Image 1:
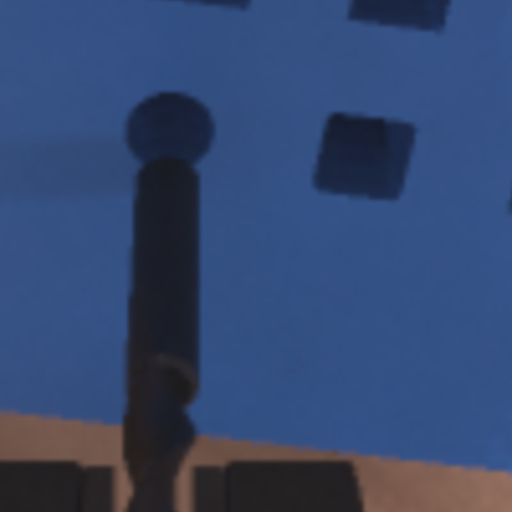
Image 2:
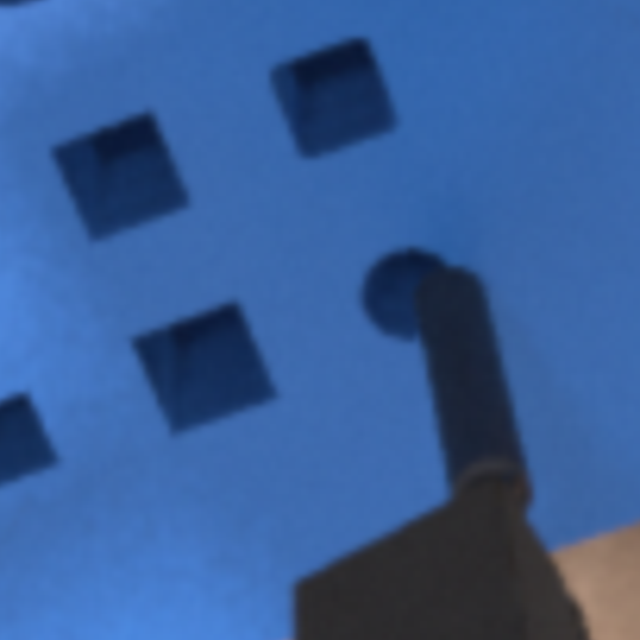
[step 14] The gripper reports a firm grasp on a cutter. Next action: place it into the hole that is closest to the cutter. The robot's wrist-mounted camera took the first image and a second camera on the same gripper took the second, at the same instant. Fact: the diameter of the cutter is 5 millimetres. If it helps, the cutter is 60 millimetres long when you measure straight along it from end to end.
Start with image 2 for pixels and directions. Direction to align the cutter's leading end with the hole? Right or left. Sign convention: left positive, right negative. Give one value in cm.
0.3
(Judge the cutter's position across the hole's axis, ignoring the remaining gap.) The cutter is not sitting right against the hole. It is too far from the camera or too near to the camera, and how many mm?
Too near to the camera, by 1 mm.
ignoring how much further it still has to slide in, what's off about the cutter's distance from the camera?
it's too close
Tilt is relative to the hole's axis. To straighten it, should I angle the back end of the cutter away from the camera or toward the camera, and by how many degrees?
Toward the camera, 3 degrees
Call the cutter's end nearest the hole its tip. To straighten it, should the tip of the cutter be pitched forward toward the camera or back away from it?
The tip should be pitched back away from the camera.
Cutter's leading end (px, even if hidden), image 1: [168, 181]
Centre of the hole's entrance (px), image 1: [169, 131]
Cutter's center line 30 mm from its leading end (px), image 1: [160, 417]
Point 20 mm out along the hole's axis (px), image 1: [180, 275]
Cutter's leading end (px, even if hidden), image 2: [449, 296]
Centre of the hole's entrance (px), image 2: [410, 294]
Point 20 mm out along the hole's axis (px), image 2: [429, 424]
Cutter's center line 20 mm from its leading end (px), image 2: [480, 441]
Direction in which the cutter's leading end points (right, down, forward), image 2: [-0.08, -0.58, 0.81]
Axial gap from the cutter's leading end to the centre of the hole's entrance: 0.3 cm
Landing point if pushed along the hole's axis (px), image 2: [446, 279]
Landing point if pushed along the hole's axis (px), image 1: [166, 162]
